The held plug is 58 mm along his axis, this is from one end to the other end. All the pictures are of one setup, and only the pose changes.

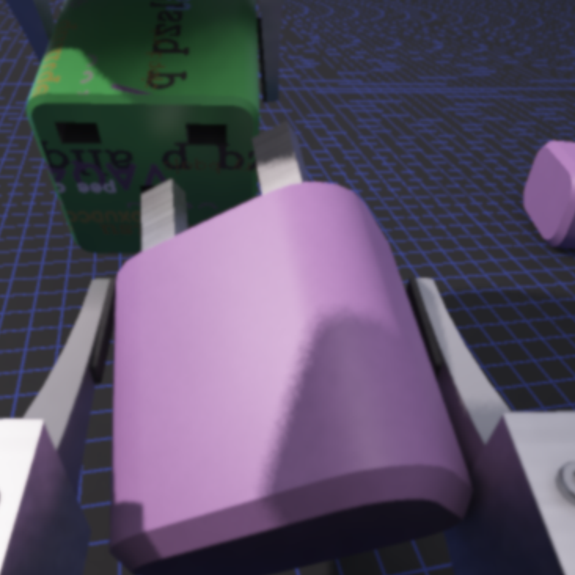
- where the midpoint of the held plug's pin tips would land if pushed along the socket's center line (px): x=244, y=172

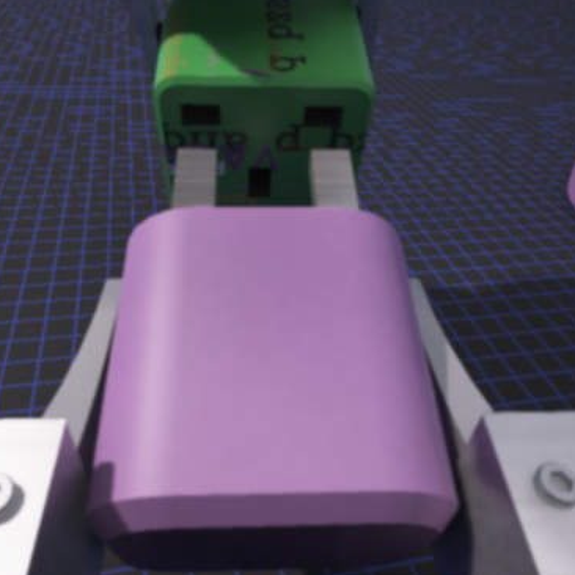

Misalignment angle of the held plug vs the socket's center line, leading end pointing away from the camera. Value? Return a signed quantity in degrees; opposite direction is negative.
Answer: 0
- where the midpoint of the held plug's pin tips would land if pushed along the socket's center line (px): x=260, y=155

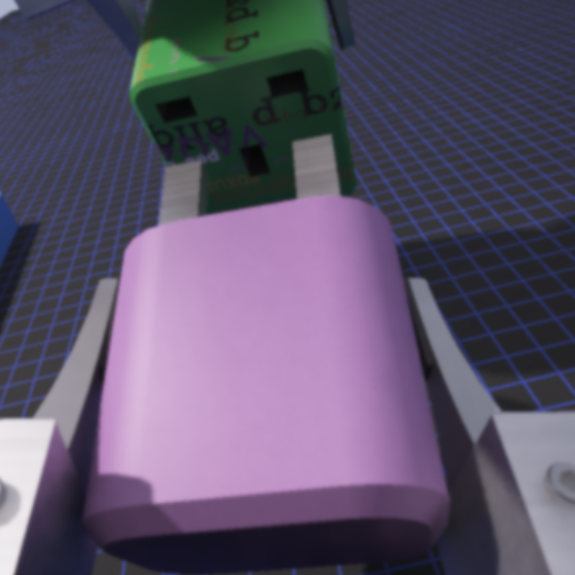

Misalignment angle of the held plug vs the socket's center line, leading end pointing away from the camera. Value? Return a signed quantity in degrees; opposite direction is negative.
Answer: 0
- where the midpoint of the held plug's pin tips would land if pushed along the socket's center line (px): x=260, y=129

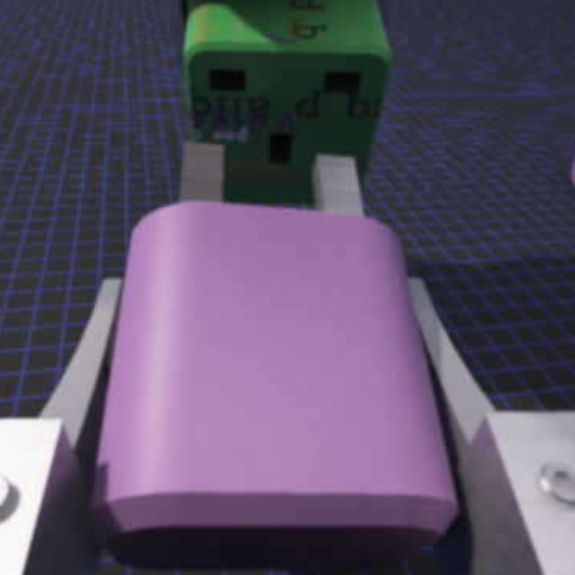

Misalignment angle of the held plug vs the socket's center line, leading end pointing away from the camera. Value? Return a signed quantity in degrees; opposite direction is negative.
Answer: 0
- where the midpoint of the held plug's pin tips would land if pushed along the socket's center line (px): x=259, y=122
